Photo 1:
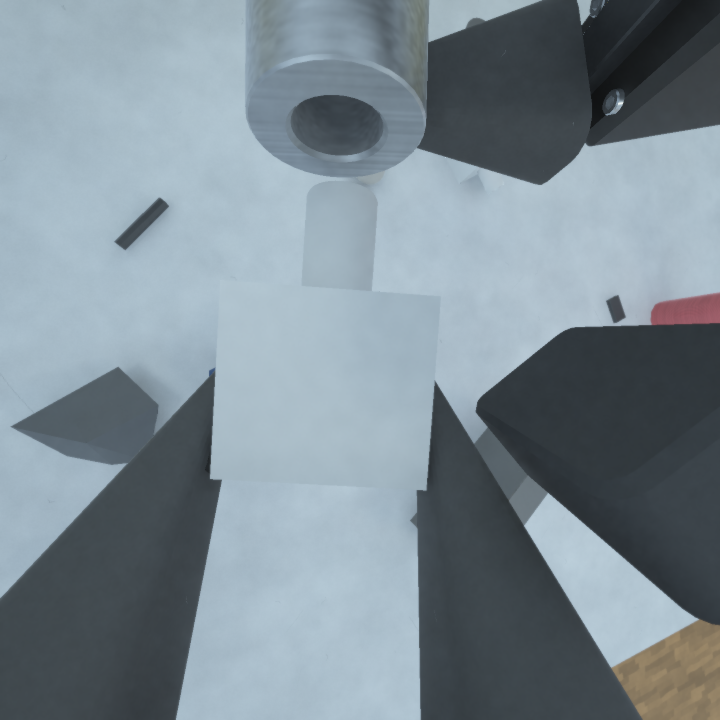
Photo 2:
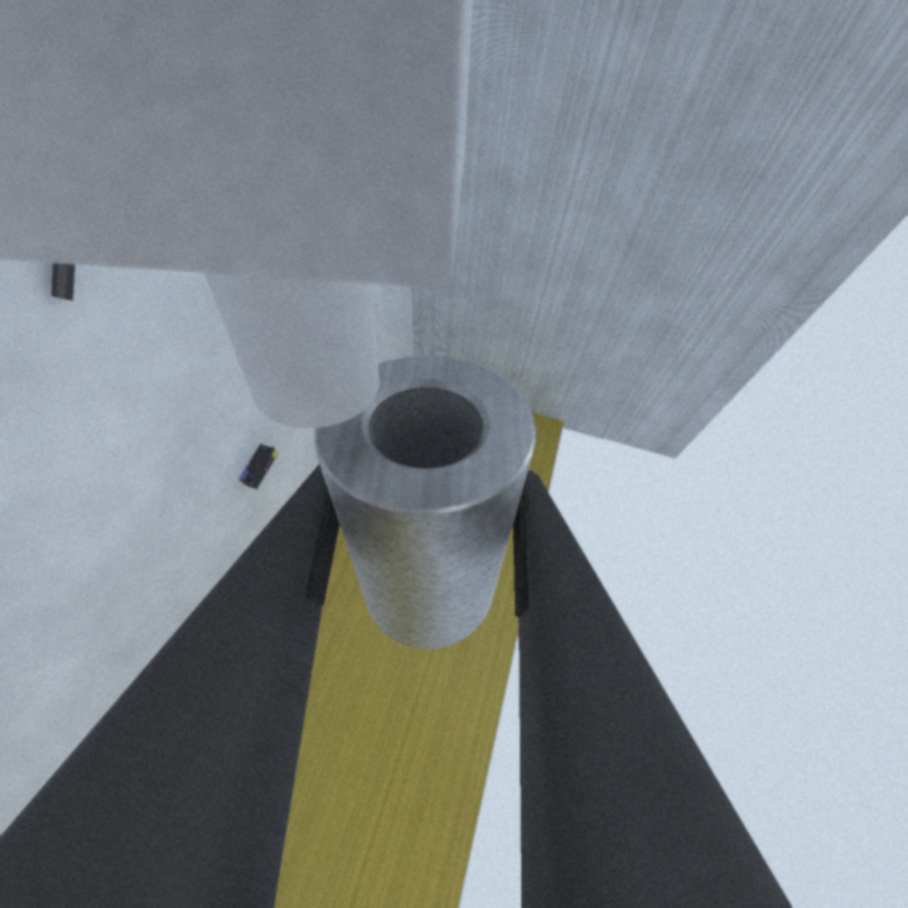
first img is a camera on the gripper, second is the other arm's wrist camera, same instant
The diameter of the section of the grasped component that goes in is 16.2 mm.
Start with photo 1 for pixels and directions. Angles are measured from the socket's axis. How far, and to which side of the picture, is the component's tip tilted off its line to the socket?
3° to the right
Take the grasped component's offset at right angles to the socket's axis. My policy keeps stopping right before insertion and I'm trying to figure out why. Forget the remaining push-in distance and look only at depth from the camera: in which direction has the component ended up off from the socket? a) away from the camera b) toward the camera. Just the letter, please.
a
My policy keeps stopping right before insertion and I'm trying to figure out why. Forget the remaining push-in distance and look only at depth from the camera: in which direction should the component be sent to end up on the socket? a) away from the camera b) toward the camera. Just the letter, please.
b
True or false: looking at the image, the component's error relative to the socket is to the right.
True
